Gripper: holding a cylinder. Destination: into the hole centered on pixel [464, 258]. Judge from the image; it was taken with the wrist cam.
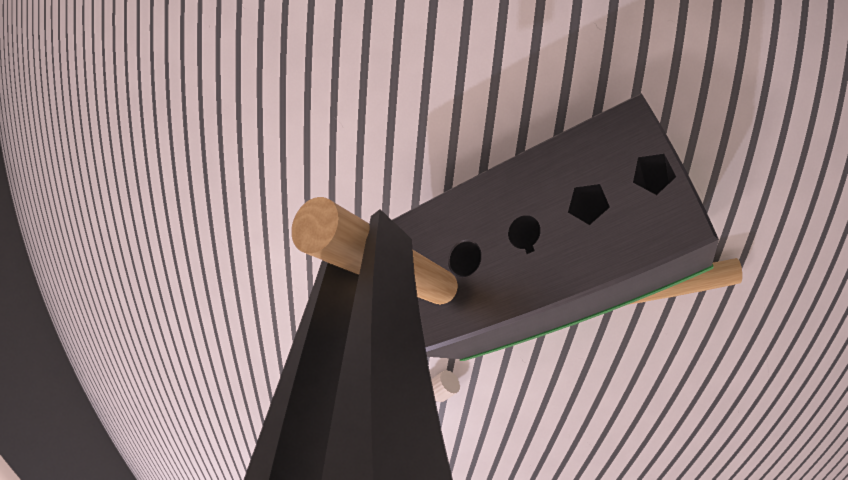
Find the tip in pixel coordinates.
(440, 287)
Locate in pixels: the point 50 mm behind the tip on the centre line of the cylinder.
(383, 259)
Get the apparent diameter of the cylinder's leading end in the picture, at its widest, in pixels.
35 px
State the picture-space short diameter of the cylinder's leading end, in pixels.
32 px
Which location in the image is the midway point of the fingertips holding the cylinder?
(367, 242)
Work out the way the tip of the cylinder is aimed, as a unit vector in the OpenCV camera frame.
[0.42, 0.27, 0.87]
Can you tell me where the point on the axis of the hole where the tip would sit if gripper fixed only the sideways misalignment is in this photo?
(455, 253)
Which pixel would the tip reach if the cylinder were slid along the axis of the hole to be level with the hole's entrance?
(450, 290)
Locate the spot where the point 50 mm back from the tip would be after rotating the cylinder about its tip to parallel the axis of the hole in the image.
(361, 259)
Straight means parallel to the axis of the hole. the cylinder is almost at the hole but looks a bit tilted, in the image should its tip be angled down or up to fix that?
its tip should be angled up.
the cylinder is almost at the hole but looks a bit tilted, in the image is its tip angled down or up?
its tip is angled down.
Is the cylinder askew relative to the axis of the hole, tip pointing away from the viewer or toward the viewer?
away
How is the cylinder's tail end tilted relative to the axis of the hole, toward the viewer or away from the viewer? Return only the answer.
toward
